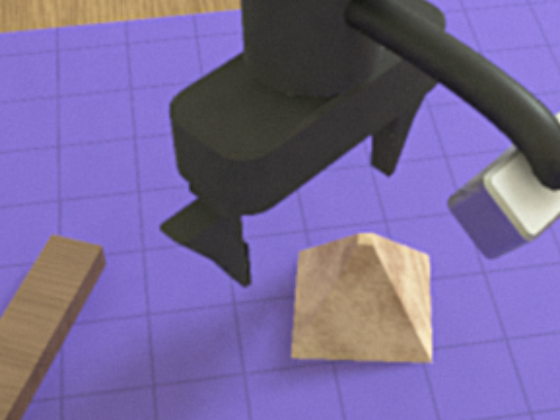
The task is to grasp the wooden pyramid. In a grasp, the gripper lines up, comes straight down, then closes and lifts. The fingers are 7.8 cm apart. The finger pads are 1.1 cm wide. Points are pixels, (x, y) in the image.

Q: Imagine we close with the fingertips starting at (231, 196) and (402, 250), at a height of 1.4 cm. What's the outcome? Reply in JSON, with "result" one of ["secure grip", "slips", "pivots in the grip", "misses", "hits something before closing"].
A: {"result": "hits something before closing"}
